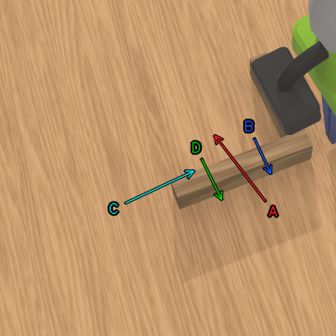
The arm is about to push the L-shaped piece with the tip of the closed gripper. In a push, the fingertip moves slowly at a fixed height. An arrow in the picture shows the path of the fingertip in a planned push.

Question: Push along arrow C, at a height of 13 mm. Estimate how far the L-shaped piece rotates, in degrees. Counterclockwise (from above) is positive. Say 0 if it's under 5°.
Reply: 0
